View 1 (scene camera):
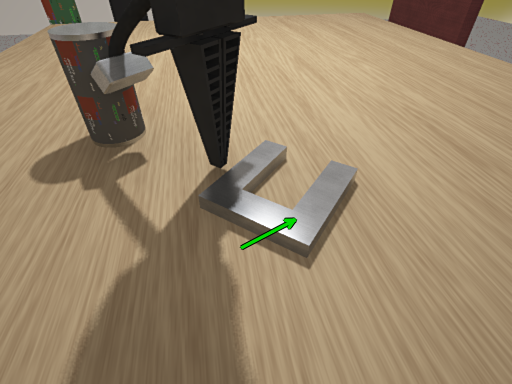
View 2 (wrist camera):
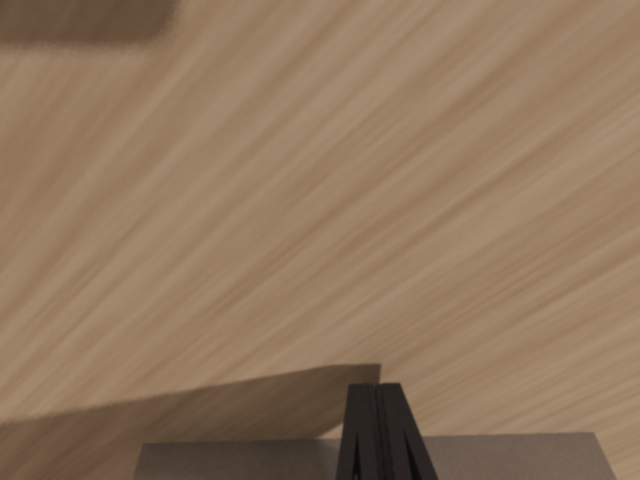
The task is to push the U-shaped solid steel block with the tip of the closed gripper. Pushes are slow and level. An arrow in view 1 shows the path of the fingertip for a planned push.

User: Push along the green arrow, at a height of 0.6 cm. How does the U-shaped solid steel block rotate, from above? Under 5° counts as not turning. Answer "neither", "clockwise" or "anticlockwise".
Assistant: anticlockwise
